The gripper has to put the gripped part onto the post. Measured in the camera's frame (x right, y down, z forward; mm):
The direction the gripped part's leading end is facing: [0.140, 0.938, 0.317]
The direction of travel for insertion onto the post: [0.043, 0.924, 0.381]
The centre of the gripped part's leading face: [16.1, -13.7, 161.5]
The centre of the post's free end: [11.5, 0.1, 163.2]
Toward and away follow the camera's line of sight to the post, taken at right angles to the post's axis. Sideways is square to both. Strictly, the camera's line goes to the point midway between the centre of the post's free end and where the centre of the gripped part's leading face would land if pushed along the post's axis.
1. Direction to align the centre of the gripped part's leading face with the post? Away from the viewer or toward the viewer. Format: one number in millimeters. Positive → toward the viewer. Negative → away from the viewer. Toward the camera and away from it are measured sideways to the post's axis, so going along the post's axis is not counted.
4.1
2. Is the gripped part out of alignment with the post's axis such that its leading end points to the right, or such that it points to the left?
right
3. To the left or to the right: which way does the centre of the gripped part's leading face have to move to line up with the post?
left
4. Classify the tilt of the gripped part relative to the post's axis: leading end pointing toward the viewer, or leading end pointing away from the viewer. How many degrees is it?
3° toward
